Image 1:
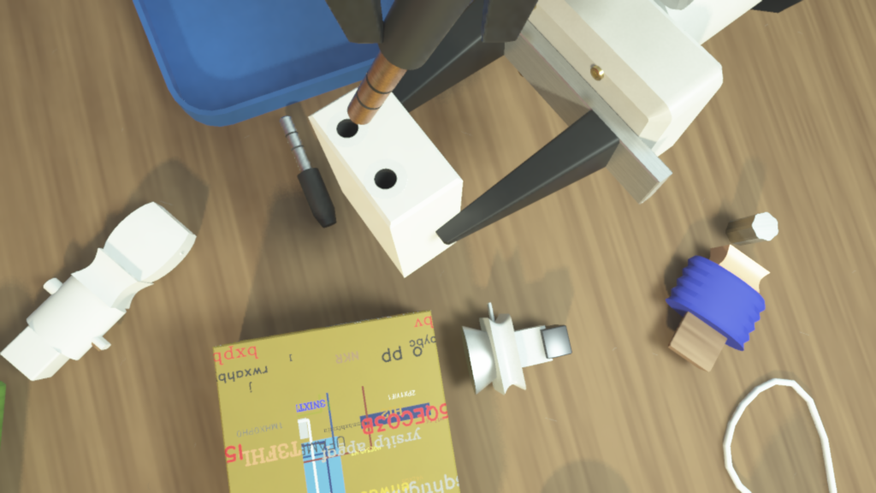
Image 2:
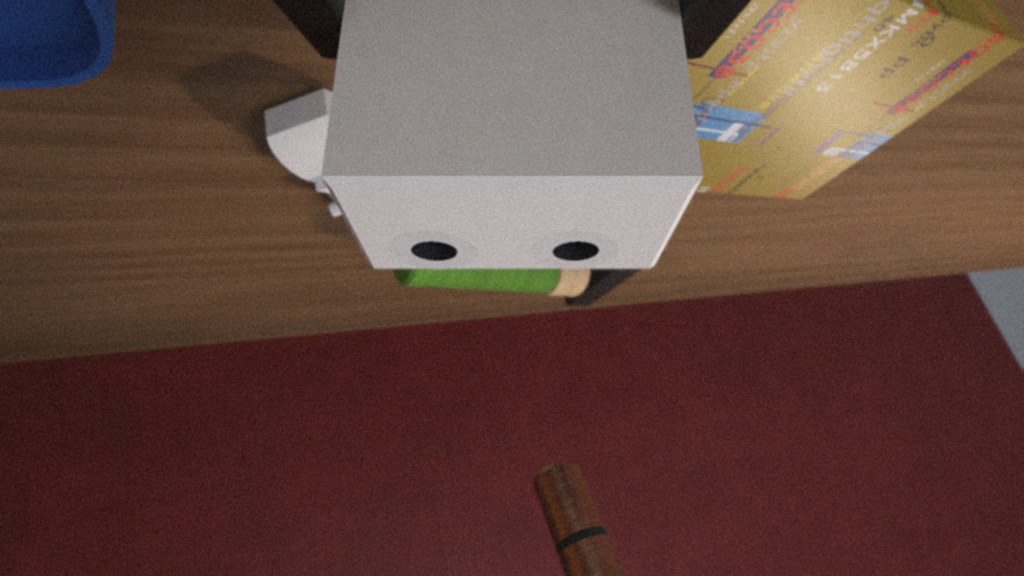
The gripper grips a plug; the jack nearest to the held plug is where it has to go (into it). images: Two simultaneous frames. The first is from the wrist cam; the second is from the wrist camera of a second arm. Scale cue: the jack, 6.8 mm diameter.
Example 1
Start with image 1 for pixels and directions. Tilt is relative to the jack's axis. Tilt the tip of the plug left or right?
Right

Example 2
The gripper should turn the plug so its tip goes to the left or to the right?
So the tip goes to the right.

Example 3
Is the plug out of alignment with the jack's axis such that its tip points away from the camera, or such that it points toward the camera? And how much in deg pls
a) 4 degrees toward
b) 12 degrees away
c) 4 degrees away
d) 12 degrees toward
b

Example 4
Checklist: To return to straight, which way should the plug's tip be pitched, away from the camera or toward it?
The tip should be pitched 12° toward the camera.

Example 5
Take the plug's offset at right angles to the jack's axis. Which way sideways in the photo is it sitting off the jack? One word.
left

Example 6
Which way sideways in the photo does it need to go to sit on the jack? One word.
right

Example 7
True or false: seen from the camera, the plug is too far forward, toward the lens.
False

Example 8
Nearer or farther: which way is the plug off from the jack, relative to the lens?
Farther
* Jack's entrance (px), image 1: [385, 178]
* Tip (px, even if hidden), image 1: [359, 114]
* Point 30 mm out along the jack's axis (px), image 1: [372, 124]
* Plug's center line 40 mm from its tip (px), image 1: [424, 11]
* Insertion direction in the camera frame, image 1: [0.01, 0.30, 0.95]
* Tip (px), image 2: [553, 469]
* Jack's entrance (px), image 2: [575, 251]
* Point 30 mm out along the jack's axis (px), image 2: [585, 464]
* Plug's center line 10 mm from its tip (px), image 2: [583, 546]
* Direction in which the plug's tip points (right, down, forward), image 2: [-0.31, -0.73, 0.61]
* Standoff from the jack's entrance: 30.5 mm
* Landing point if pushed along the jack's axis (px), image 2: [548, 254]
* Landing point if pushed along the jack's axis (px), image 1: [375, 170]

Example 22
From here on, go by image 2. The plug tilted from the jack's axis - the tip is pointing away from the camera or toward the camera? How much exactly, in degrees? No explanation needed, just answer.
Away, 16 degrees
